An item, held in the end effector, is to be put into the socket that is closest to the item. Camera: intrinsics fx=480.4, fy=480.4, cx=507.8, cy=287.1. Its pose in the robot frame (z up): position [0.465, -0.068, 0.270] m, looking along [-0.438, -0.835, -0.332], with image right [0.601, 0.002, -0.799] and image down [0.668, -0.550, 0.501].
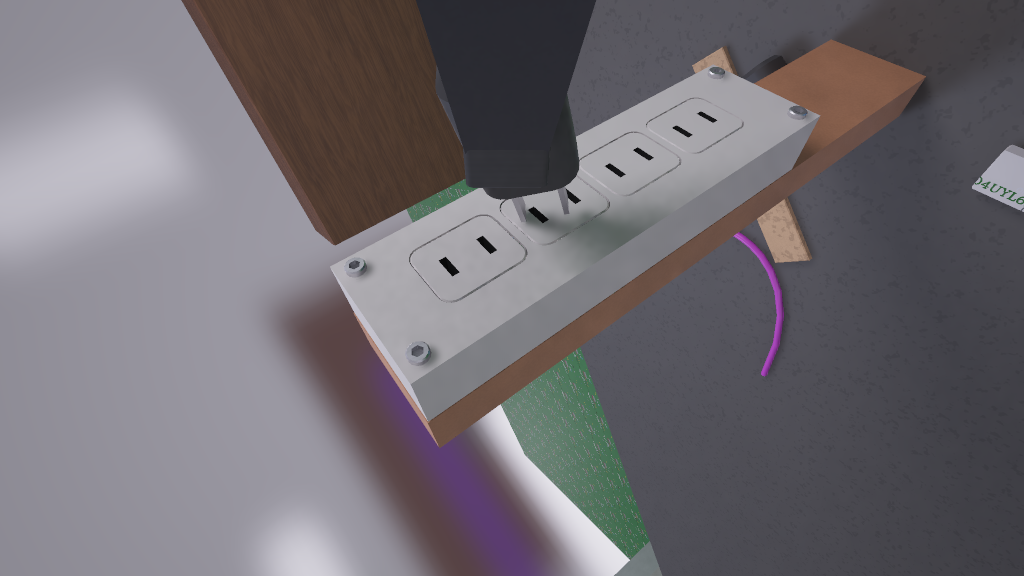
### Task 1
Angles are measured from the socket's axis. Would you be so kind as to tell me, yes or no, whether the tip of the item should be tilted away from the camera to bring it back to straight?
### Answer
No
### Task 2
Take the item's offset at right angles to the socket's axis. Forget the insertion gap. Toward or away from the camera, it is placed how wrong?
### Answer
Too much toward the camera
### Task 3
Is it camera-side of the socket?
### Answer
Yes.
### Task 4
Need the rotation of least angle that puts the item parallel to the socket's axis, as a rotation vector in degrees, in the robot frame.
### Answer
[-15, -1, -1]
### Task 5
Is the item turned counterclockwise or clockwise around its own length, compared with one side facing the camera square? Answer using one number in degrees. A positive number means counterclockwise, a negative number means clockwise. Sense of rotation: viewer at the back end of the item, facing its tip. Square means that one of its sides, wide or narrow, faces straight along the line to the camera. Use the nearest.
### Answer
-11
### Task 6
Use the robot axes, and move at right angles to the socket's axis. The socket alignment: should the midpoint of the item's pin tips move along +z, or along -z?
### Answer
-z
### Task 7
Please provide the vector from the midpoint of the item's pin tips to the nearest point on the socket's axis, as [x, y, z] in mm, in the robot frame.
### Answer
[-1.3, -0.1, -5.0]
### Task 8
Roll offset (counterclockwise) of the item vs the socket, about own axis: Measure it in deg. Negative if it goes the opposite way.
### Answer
-37
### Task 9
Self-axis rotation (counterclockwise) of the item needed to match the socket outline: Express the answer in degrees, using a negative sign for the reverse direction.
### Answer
37
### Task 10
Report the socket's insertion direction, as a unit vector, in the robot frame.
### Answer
[0.08, -1.00, 0.00]
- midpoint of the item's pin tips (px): [544, 210]
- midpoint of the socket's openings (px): [554, 205]
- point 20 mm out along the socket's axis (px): [557, 150]
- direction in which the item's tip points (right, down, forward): [0.26, 0.45, 0.85]
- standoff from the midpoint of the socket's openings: 2 mm
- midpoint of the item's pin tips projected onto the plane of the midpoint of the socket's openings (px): [544, 215]
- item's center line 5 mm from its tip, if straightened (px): [545, 197]
